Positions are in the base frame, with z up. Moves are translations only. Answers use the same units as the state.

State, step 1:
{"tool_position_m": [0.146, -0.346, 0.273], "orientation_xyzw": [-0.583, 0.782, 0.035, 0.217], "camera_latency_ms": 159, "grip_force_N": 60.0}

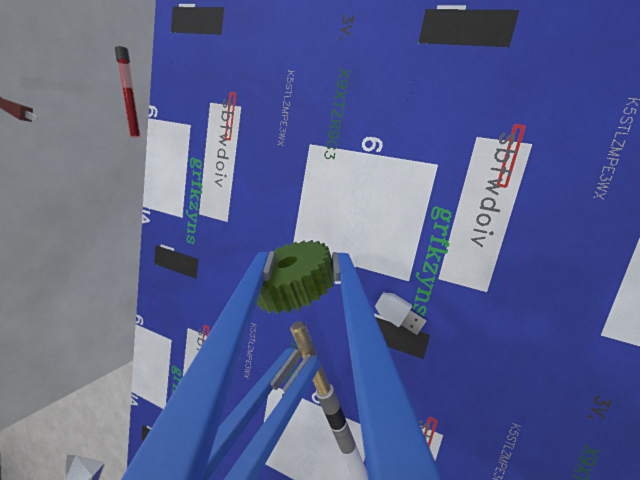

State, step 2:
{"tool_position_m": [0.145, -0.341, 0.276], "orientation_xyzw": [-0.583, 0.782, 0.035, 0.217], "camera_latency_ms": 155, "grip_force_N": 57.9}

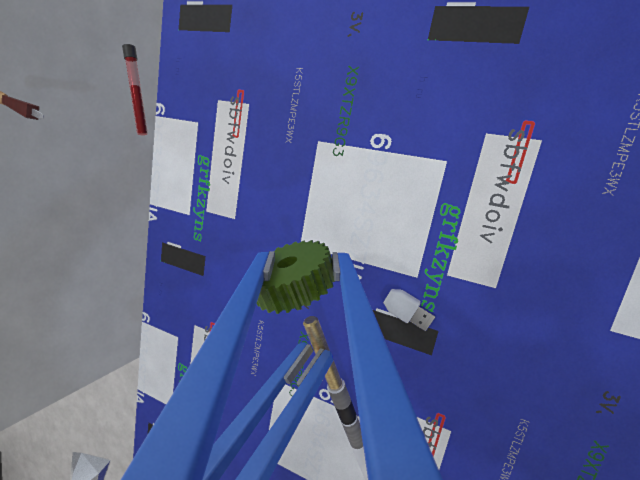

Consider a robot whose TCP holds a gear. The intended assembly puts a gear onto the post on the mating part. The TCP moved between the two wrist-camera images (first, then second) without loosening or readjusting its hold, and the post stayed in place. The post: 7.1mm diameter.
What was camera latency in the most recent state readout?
155 ms
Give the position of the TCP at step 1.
[0.146, -0.346, 0.273]
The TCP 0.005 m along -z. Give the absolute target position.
[0.145, -0.341, 0.271]
